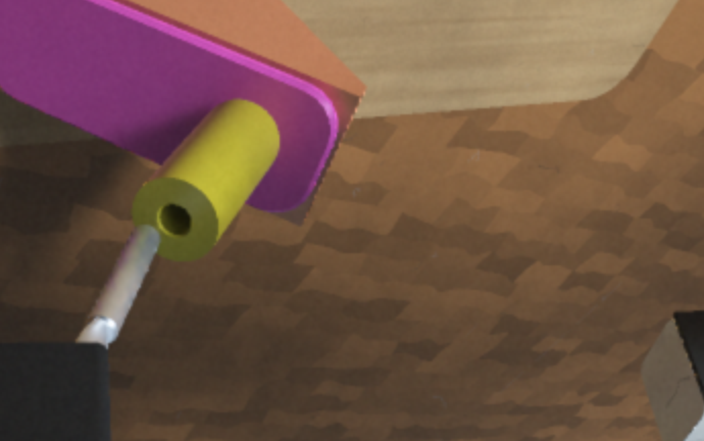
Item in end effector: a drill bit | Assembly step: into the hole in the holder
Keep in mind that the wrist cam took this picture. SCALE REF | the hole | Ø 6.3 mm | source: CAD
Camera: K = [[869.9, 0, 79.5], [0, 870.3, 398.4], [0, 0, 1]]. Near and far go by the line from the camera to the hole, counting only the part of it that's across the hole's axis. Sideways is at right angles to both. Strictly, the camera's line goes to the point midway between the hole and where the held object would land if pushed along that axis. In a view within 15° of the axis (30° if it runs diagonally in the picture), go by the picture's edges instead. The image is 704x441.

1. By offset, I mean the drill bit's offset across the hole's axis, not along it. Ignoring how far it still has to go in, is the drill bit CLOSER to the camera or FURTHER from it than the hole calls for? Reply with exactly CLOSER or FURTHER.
FURTHER
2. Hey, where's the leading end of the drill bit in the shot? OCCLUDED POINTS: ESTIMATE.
(146, 236)
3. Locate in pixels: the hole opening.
(174, 220)
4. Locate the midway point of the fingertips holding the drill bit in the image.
(38, 416)
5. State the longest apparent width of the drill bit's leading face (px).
24 px
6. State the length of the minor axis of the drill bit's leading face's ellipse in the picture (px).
20 px
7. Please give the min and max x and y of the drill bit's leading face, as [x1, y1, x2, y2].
[134, 225, 157, 246]
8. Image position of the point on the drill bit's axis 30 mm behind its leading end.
(100, 331)
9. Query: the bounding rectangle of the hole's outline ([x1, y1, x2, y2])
[158, 205, 190, 235]
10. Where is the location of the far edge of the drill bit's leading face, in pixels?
(139, 244)
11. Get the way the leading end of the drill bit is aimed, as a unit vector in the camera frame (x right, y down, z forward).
[0.31, -0.65, 0.70]
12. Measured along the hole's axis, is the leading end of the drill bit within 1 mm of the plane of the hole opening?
Yes
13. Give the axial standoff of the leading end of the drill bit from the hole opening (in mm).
0.5 mm
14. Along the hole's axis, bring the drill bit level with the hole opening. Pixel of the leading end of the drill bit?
(147, 235)
